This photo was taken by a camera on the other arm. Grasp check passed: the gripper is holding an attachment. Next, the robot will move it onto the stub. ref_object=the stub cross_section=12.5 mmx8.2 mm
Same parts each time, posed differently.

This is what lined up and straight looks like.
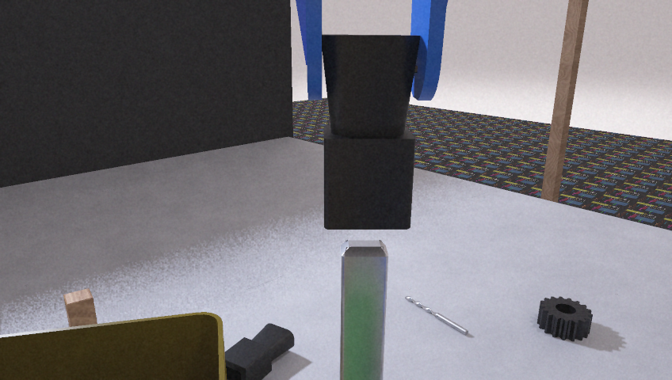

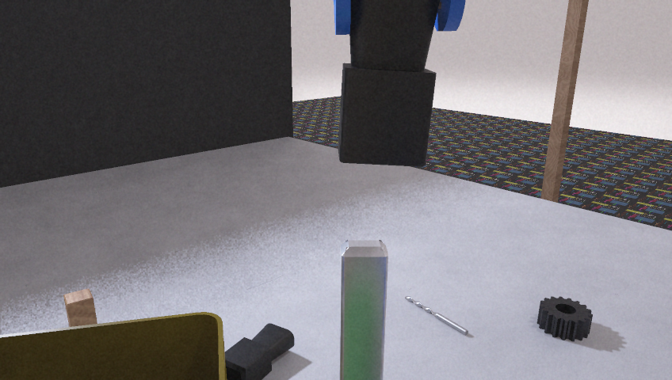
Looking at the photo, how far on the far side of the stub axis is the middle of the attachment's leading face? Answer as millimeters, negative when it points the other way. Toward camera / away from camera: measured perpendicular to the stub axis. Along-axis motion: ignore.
5.4

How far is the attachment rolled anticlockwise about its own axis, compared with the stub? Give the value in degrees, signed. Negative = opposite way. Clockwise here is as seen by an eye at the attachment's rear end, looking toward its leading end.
0

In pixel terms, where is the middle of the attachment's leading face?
x=379, y=156

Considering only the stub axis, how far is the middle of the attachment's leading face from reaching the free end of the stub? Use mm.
22.8 mm

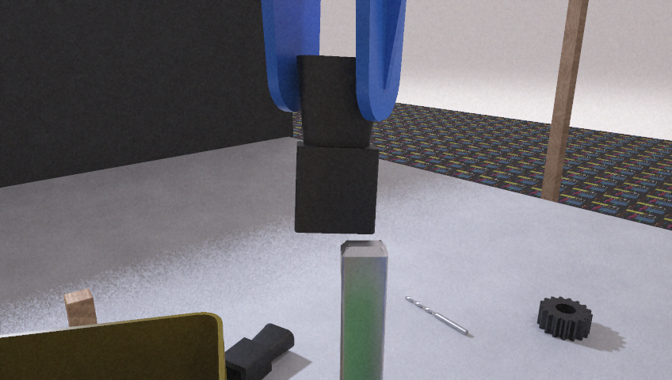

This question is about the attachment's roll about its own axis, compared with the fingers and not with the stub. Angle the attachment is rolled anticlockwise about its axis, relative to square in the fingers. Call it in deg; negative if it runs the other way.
30

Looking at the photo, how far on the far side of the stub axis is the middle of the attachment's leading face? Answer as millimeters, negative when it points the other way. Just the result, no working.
7.9

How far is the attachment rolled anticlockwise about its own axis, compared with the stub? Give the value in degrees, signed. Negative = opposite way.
2

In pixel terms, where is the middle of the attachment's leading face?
x=332, y=225

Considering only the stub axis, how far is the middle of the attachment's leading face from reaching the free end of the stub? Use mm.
1.7 mm

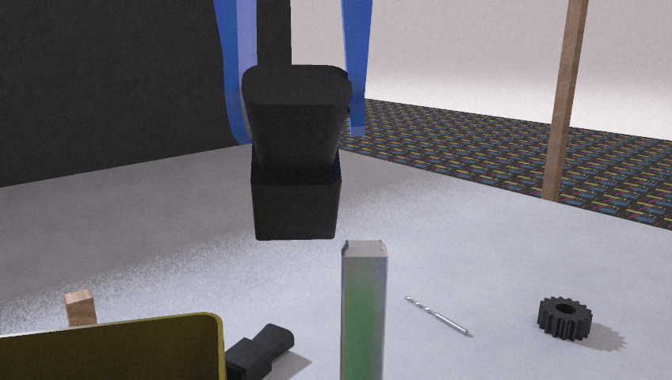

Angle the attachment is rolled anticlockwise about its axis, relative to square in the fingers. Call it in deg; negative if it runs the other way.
2

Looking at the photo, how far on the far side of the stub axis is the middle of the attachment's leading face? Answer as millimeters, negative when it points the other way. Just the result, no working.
8.9

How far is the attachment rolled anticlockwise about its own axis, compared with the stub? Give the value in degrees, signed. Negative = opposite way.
4

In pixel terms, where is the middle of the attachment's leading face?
x=294, y=215

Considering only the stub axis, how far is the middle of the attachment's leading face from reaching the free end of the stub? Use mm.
4.7 mm
